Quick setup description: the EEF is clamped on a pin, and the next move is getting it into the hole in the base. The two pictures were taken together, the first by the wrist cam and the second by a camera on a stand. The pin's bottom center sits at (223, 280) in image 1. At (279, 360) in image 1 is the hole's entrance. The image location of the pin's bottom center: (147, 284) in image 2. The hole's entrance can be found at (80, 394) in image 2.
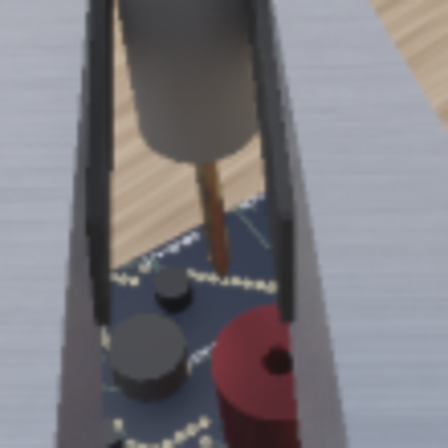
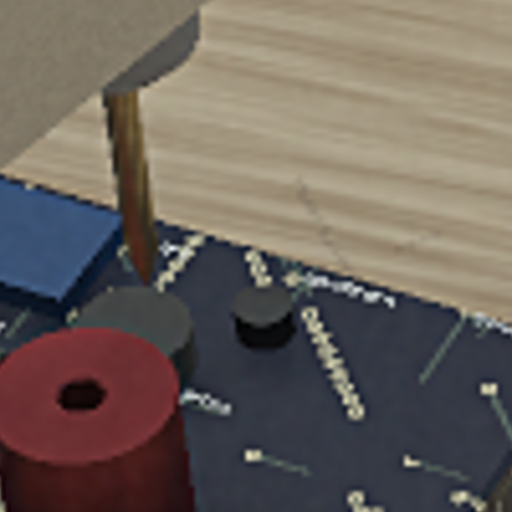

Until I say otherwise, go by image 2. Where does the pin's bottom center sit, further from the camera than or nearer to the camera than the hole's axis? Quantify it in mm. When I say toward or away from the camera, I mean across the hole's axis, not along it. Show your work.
Image 2: bottom at (147, 284), hole at (80, 394)
Image 1: bottom at (223, 280), hole at (279, 360)
Let g be the gap along the axis, d the offset away from image 2's camera, and s the offset to the right in image 2
s ≈ 4.9 mm
In image 2 it looks 5.9 mm out along the axis: 0.72 g + 0.69 d - 0.01 s = 5.9
In image 1 it looks -3.9 mm across the axis (right is positive): -0.88 d + 0.47 s = -3.9
Solving: g = 1.5 mm, d = 7.0 mm
So: 7.0 mm further
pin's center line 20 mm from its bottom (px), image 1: (198, 114)
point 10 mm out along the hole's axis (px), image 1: (267, 279)
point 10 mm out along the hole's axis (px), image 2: (59, 270)
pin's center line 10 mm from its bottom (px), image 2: (129, 160)
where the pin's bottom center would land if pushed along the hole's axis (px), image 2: (149, 302)
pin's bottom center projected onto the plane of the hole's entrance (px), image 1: (225, 292)
